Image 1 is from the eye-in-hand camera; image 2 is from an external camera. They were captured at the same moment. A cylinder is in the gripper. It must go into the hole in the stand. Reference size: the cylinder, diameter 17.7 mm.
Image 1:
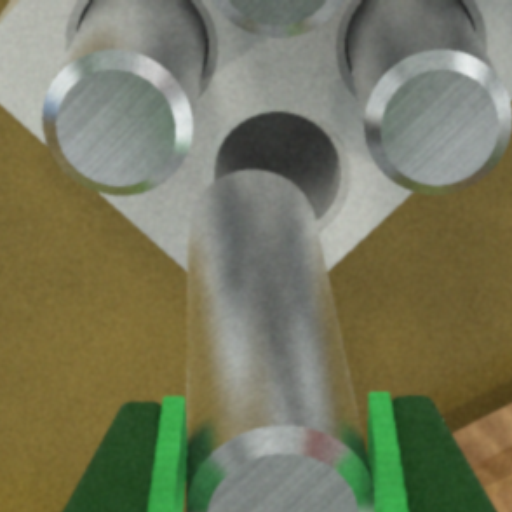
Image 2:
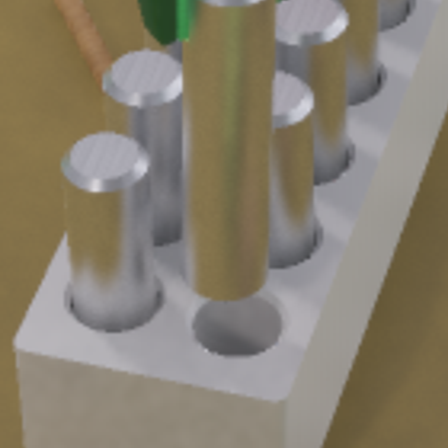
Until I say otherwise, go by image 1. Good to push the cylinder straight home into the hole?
No. Tilt the cylinder's back end 2.6° left, pivoting on its leading end. Shift the cylinder 3.6 mm right and 2.1 mm closer to the camera. Then slide it straight in.
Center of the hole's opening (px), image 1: x=277, y=176
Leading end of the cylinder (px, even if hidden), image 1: x=251, y=227
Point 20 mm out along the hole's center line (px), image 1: x=278, y=223
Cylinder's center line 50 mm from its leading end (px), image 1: x=268, y=385
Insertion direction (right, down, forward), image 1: [-0.03, -0.46, 0.89]
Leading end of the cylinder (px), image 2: x=224, y=278
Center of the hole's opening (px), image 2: x=237, y=320
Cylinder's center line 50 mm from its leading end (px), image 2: x=228, y=87
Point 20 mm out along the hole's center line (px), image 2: x=235, y=250
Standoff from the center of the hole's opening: 15.8 mm
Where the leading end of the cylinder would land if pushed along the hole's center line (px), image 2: x=226, y=332
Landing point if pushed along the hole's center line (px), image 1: x=252, y=190
